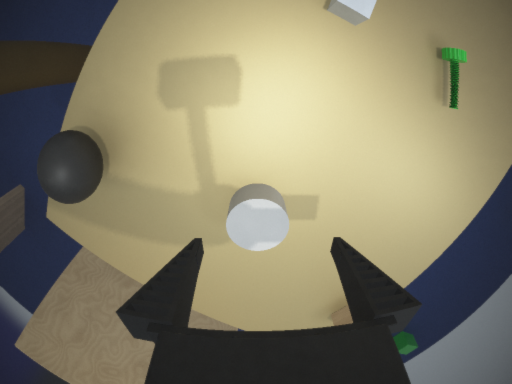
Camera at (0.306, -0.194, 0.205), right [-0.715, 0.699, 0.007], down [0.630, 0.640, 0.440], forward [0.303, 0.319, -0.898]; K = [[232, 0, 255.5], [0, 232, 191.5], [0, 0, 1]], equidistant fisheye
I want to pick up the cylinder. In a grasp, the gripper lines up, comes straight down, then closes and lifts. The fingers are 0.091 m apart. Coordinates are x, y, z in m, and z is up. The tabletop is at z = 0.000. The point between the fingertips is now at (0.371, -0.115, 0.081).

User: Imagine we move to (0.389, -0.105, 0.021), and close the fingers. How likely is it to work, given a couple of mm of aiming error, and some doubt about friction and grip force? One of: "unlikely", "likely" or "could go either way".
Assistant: likely

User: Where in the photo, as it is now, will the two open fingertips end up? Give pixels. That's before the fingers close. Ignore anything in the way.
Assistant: (210, 221) and (304, 221)
